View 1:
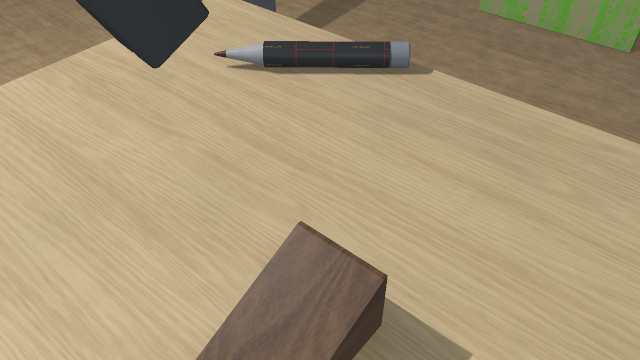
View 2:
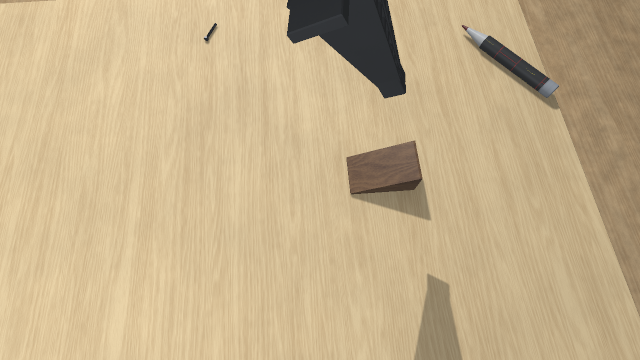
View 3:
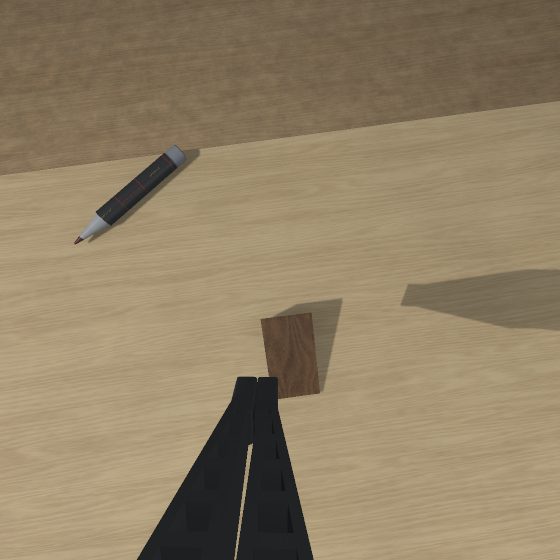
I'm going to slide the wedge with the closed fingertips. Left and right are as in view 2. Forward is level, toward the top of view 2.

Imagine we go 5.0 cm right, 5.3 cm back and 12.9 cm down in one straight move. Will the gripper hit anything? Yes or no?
Yes
